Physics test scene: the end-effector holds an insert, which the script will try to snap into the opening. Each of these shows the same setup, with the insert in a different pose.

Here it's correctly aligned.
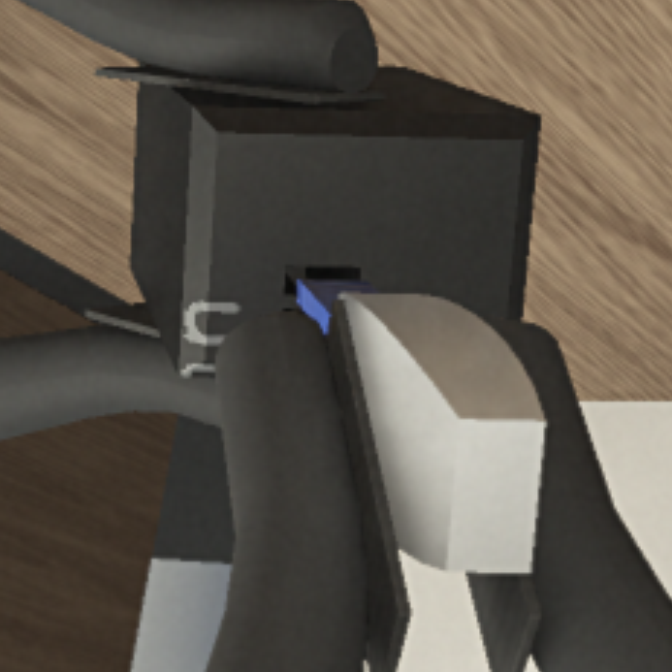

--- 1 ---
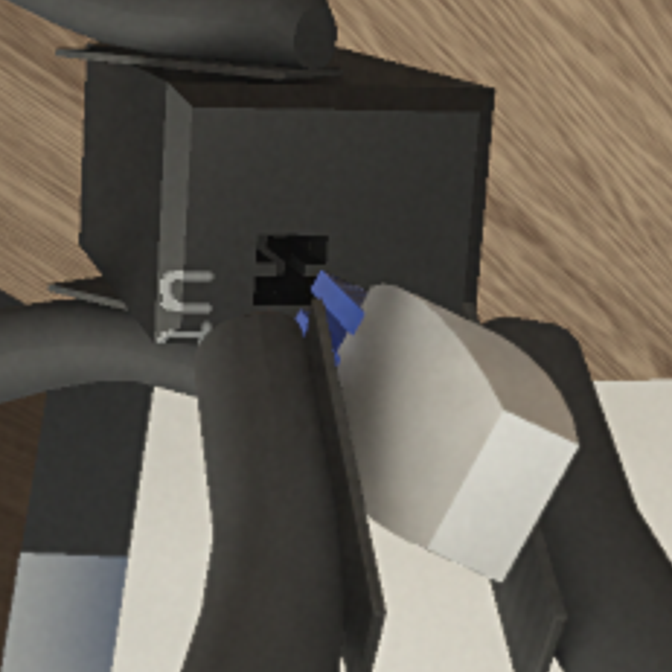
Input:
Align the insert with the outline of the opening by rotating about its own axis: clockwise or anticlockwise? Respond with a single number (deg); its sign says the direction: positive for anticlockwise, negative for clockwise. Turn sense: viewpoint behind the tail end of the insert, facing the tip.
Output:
24

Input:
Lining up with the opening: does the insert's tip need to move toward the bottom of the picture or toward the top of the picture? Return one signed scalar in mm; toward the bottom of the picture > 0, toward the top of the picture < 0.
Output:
-1.4

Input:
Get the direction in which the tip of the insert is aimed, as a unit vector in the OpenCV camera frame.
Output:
[-0.01, -0.23, 0.97]

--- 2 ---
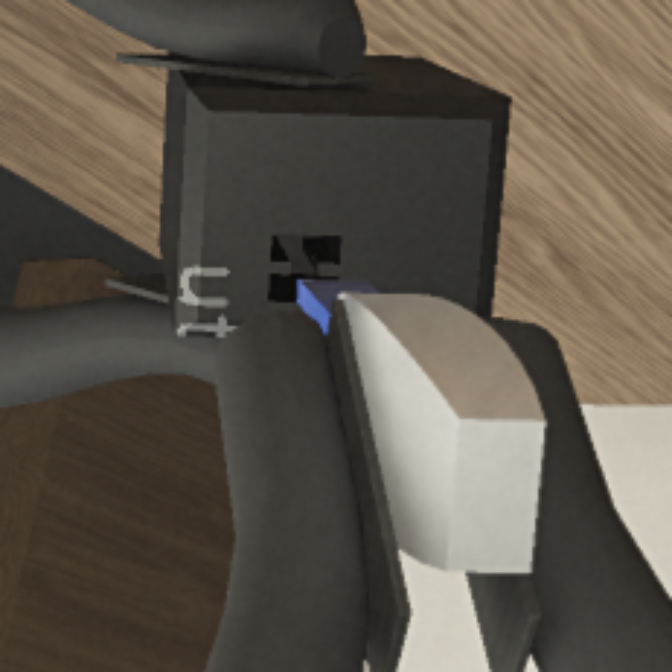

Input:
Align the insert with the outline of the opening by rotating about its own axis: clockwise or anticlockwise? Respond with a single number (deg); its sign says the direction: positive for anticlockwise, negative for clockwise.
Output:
0

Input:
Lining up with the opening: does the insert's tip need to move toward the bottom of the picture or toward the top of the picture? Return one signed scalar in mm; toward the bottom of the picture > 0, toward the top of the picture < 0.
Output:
-0.2

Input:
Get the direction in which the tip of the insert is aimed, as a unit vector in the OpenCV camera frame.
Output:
[-0.01, -0.23, 0.97]

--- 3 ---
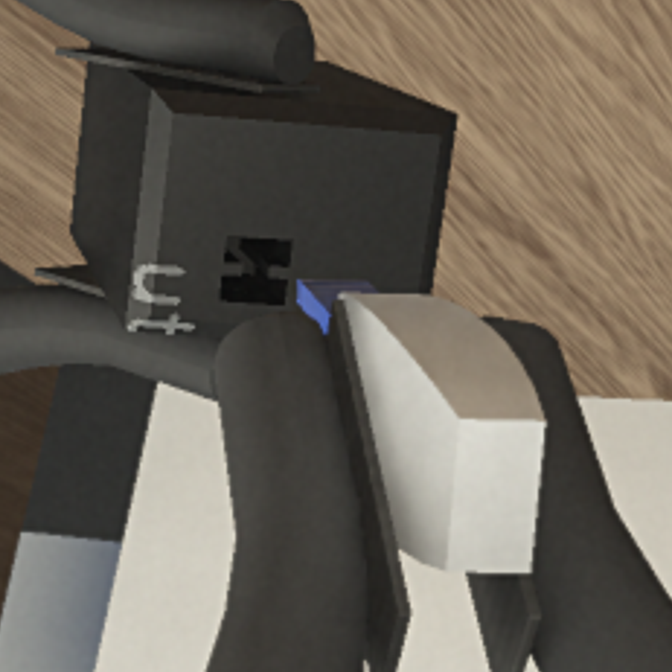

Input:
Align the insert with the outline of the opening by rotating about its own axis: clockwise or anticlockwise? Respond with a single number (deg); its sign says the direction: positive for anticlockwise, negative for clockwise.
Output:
-4

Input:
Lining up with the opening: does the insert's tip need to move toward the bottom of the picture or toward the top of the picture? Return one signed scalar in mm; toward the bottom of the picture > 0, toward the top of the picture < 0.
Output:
1.2

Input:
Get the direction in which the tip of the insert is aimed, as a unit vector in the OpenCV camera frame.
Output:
[-0.01, -0.23, 0.97]

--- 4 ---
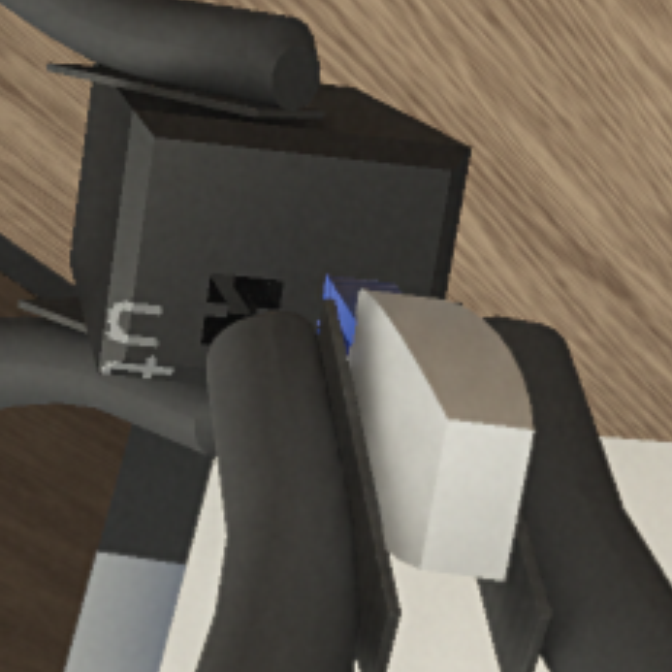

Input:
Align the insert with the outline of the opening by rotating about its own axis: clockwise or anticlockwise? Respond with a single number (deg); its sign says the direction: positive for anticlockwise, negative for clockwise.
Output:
0

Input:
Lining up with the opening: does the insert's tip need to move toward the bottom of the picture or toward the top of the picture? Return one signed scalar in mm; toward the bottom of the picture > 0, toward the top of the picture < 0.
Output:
1.6

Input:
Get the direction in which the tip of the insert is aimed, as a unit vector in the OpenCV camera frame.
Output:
[0.05, -0.24, 0.97]

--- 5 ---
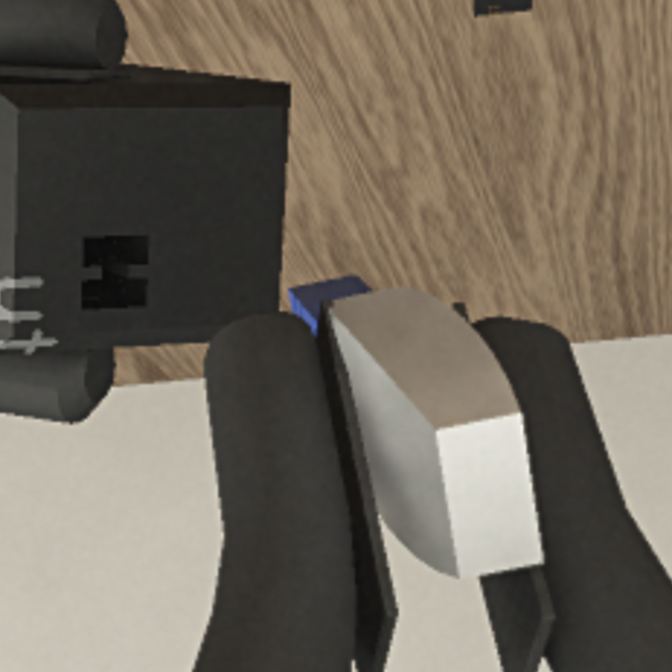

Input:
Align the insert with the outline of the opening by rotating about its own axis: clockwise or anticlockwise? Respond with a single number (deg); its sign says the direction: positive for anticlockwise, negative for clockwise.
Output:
-13

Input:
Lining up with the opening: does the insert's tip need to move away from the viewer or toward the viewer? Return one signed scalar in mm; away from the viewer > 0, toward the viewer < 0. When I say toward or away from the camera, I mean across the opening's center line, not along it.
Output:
-11.7

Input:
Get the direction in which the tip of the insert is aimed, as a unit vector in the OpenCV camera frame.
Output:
[-0.01, -0.23, 0.97]

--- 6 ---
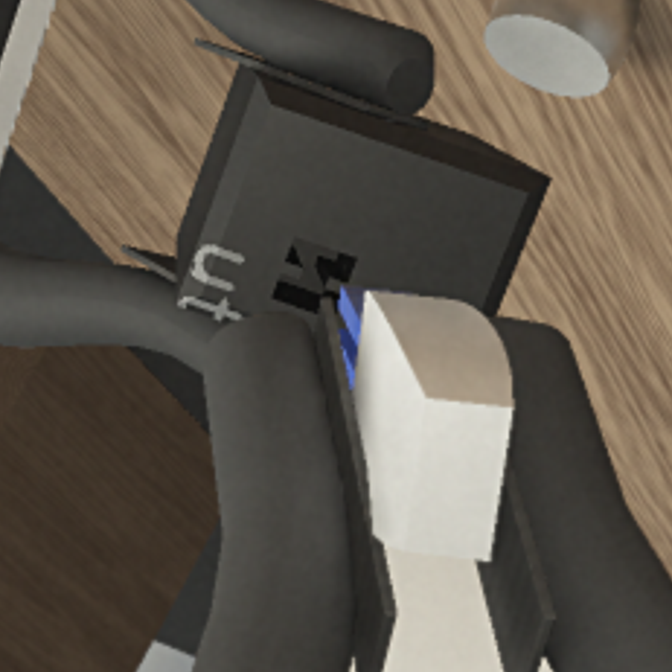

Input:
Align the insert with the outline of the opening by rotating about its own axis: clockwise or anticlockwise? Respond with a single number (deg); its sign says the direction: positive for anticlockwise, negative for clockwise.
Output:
-13

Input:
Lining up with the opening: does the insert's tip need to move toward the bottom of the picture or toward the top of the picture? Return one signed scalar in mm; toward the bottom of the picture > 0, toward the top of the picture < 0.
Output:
0.4

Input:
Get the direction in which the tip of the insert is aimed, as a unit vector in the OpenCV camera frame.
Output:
[0.10, -0.20, 0.97]

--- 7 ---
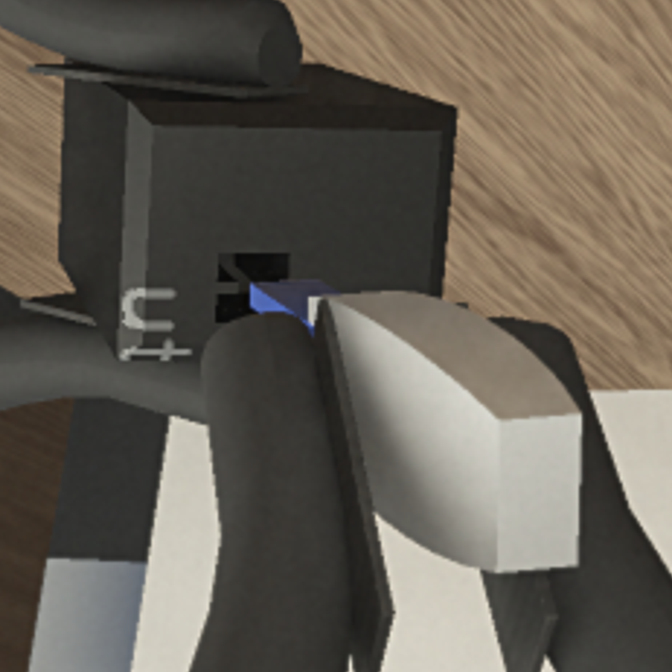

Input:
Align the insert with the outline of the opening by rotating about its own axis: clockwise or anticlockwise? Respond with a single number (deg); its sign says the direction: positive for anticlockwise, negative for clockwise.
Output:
-4

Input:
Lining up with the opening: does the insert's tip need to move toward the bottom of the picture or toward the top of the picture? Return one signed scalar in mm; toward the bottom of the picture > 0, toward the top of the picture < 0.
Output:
0.1

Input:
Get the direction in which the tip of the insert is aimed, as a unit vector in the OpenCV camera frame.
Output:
[-0.13, -0.23, 0.96]
